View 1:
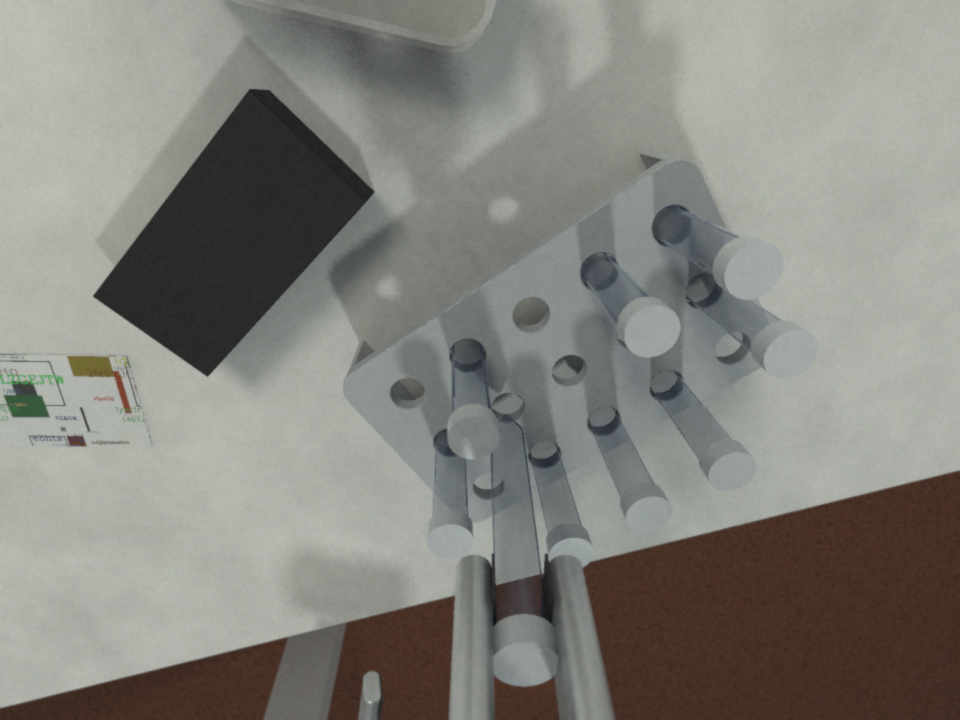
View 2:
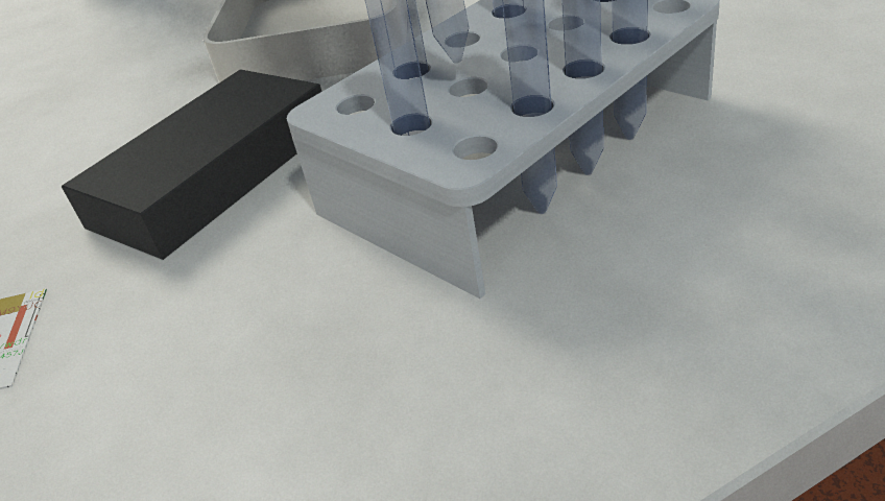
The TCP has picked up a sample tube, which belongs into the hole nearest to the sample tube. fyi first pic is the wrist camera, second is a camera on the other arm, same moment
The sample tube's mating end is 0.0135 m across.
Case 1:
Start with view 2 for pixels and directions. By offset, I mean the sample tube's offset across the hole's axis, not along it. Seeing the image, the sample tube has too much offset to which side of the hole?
The left

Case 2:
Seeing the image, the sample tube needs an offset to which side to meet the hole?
The right

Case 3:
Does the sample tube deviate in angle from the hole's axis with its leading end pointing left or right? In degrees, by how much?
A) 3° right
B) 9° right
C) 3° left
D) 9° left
A

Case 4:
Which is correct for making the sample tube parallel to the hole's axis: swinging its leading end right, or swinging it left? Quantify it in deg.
Left, 3°
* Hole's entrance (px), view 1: [508, 408]
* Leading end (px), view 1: [505, 417]
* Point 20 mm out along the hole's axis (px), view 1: [513, 434]
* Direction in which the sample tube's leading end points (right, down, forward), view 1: [0.00, -0.44, 0.90]
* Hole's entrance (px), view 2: [468, 86]
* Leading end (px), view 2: [457, 60]
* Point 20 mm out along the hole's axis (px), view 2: [460, 37]
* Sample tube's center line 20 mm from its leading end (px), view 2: [446, 10]
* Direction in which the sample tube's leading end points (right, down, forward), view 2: [0.21, 0.75, 0.63]
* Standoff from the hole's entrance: 11 mm
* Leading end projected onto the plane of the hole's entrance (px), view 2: [461, 86]
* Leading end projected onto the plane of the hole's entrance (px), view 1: [503, 404]
